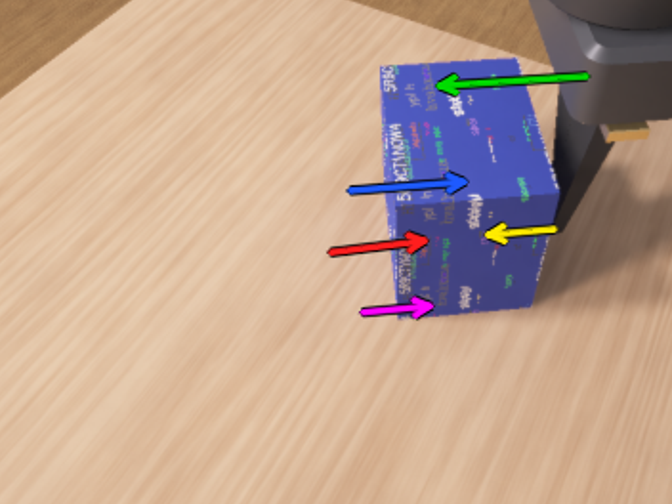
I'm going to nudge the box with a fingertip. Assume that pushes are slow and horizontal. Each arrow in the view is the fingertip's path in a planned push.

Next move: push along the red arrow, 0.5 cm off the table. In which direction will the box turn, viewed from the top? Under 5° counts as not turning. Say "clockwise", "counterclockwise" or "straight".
straight
